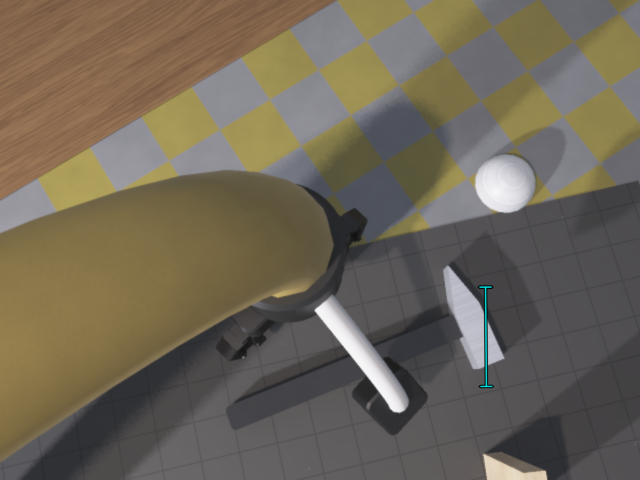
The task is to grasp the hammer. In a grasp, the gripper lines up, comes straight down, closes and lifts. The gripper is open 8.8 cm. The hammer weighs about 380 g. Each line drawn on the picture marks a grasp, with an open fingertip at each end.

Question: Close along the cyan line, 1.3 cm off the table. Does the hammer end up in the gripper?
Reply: No.
